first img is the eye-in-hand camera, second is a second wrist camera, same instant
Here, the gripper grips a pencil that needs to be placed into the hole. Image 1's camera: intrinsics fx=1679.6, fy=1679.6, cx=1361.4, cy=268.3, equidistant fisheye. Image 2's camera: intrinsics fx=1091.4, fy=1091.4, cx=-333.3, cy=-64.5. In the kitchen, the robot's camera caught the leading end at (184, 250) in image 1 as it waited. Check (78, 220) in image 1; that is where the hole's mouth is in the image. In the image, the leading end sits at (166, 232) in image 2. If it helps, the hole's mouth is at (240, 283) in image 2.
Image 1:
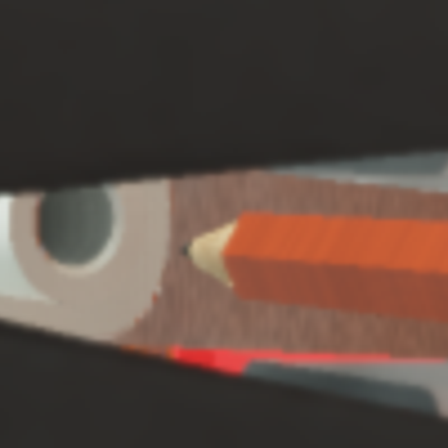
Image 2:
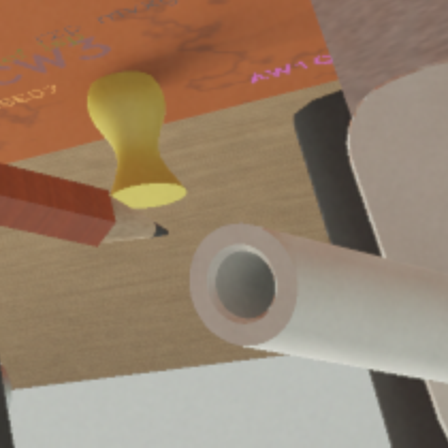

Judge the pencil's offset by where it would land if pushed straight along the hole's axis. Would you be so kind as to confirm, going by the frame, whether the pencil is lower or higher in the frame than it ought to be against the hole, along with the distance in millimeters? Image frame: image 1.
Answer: Lower, 1.8 mm
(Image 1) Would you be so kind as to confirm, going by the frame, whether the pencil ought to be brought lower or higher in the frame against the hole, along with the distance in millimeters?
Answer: Higher, 1.8 mm
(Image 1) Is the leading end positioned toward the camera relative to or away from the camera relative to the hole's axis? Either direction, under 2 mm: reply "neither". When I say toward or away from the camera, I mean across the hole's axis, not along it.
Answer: Away
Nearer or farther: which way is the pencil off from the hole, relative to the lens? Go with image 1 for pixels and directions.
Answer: Farther
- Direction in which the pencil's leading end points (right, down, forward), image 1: [-0.94, -0.05, 0.35]
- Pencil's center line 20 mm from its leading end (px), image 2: (41, 203)
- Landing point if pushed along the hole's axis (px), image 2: (245, 251)
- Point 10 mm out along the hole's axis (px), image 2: (185, 271)
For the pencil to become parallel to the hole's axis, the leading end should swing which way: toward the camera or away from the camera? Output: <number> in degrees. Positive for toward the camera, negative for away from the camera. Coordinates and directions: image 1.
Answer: 0
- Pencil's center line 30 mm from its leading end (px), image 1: (387, 267)
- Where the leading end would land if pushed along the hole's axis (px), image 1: (110, 244)
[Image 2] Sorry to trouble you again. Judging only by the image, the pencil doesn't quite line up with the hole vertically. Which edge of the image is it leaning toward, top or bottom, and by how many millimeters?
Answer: Top, 4.0 mm
